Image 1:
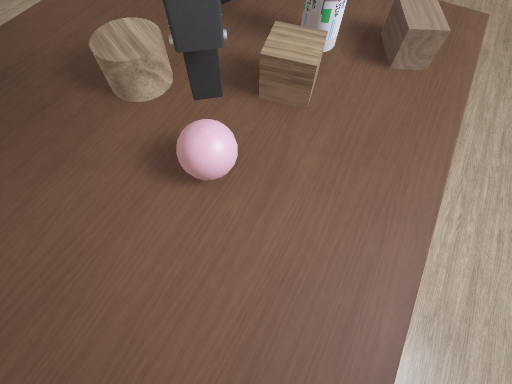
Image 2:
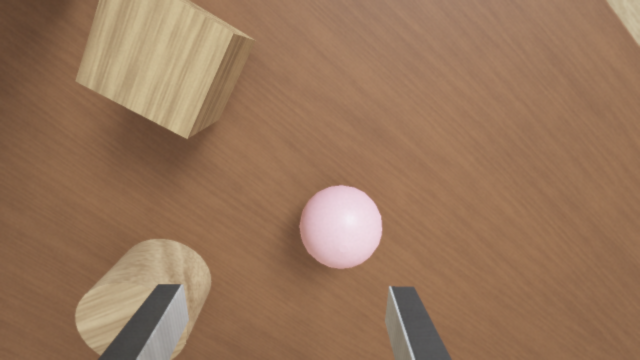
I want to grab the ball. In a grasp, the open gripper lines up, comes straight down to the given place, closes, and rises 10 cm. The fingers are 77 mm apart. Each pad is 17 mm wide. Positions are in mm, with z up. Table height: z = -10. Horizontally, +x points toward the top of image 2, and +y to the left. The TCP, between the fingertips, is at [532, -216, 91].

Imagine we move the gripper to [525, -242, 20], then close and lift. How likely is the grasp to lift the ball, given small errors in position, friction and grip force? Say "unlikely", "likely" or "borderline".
likely
